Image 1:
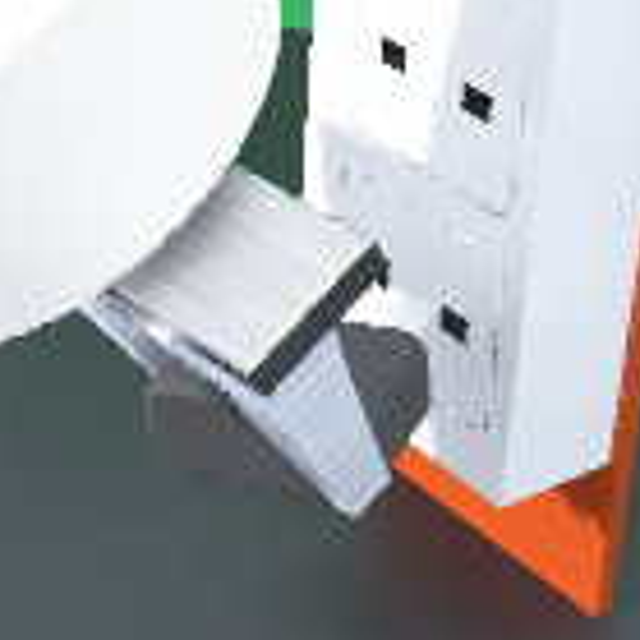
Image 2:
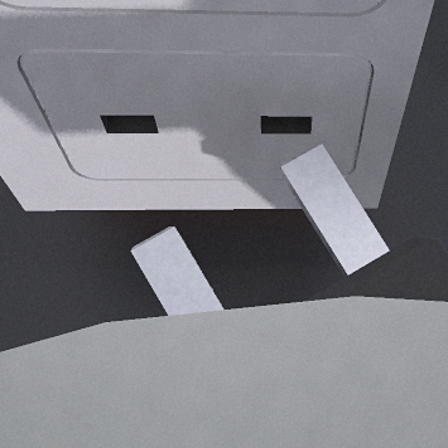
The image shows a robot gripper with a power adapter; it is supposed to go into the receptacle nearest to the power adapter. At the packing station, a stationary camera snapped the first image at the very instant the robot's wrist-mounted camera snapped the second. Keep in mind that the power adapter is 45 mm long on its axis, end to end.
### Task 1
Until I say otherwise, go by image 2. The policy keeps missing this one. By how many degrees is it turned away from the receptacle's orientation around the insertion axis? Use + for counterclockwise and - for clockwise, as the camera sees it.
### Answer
6°

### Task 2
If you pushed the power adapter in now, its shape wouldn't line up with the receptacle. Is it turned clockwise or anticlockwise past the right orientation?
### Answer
It's turned anticlockwise past it.

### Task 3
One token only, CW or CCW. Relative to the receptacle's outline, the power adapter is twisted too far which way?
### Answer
CCW

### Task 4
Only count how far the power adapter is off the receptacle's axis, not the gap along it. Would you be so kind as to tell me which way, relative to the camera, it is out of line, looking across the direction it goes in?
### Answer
Toward the camera

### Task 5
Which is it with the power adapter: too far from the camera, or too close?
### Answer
Too close to the camera, 5.8 mm.

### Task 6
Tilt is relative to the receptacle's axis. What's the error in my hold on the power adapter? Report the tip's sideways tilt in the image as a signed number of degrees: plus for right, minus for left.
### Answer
-30°

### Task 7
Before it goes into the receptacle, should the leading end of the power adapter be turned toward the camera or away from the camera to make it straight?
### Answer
away

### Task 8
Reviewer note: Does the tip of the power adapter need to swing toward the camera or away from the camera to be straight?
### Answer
The tip needs to swing 4° away from the camera.

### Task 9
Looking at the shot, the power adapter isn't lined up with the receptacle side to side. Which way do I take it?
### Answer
Left

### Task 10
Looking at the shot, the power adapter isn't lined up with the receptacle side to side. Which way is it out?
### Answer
Right

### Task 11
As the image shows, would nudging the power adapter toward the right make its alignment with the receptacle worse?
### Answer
Yes
